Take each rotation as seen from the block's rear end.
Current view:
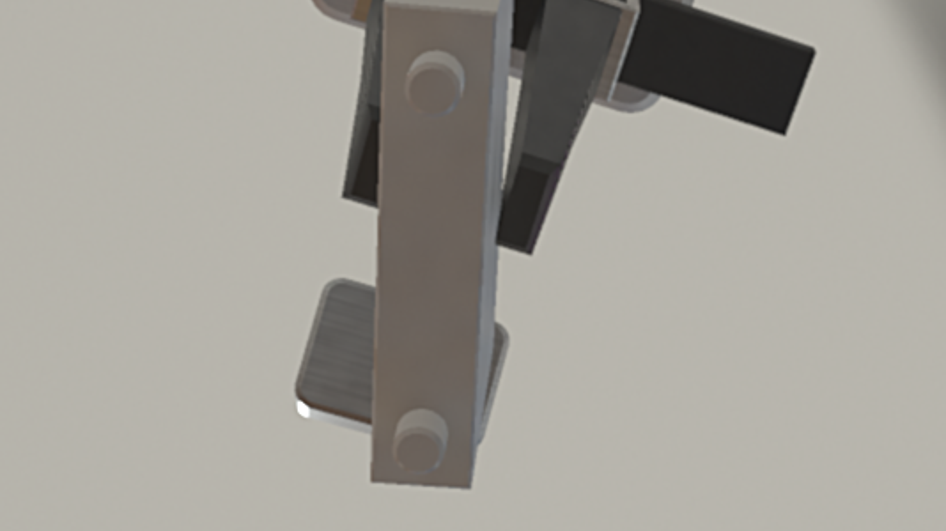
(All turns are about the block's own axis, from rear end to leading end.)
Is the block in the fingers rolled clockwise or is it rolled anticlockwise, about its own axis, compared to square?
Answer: Clockwise
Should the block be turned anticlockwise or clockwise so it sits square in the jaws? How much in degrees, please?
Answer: Anticlockwise, 13°
